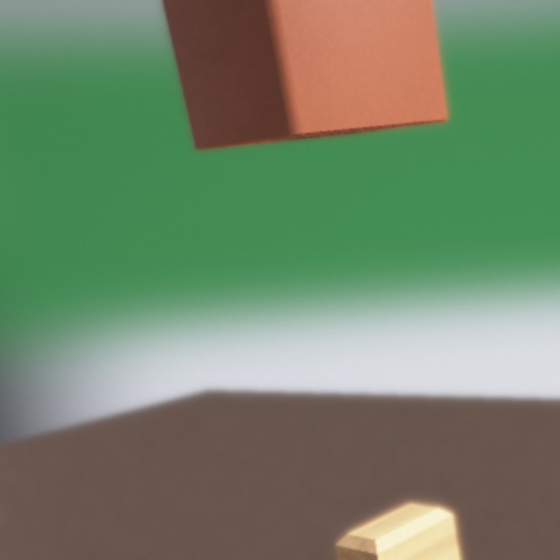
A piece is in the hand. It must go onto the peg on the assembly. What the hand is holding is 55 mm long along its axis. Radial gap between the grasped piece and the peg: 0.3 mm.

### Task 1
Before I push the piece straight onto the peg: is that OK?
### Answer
Yes. It's lined up and straight, so push it straight on.
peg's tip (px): [393, 520]
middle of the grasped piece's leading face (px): [325, 135]
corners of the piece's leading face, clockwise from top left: [190, 151], [294, 136], [452, 120], [349, 134]
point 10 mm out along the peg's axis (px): [382, 456]

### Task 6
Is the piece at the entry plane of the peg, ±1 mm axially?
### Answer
no
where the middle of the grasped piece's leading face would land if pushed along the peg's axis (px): [393, 520]
